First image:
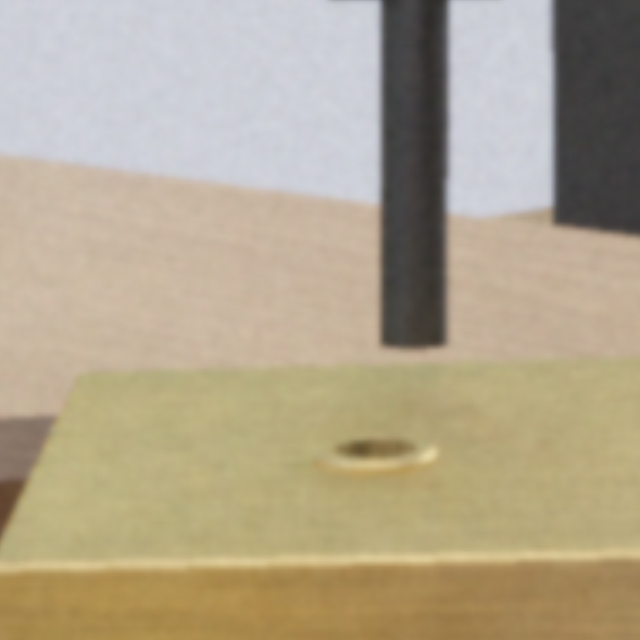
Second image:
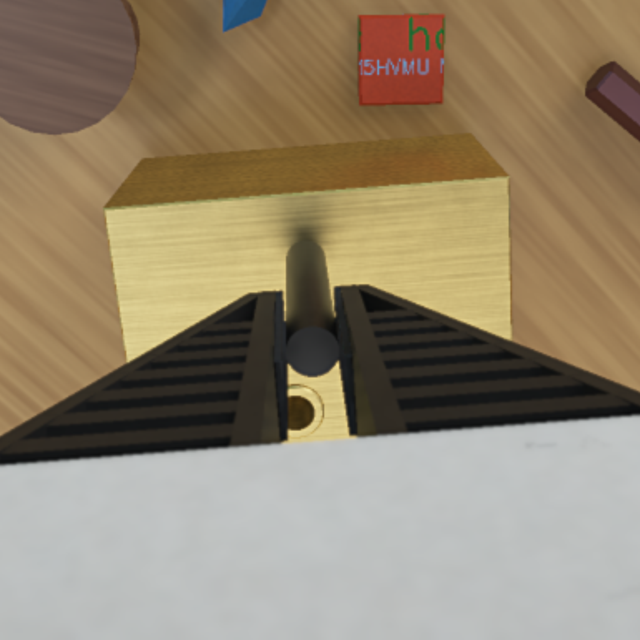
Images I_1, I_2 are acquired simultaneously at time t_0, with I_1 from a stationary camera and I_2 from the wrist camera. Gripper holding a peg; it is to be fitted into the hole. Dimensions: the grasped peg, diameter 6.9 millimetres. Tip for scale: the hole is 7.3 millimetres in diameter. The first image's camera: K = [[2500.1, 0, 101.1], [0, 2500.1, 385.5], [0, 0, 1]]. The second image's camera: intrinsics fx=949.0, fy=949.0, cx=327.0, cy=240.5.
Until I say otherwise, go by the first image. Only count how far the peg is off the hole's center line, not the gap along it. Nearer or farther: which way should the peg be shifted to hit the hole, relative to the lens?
Nearer

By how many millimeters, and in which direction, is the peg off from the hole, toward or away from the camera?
31 mm away from the camera

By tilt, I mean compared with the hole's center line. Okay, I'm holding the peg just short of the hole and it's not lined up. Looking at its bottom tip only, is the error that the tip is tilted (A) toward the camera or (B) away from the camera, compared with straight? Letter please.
A

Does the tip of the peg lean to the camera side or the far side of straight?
It leans to the camera side, by 3°.

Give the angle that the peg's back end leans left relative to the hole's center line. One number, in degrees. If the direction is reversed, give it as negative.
-1

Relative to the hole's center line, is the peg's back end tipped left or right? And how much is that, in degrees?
1° right

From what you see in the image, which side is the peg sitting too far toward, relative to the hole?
The right

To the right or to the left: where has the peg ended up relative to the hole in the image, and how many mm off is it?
To the right, 4 mm
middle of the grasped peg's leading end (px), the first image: [413, 344]
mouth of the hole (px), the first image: [375, 448]
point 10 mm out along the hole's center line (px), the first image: [372, 336]
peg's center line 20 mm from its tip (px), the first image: [414, 142]
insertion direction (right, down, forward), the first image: [0.05, 0.98, 0.21]
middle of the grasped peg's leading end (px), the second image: [305, 259]
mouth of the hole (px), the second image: [295, 413]
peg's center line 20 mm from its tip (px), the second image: [308, 293]
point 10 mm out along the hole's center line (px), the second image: [294, 439]
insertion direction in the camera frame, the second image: [-0.02, -0.29, 0.96]
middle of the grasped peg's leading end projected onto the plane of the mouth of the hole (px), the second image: [305, 254]
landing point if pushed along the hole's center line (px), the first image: [414, 373]
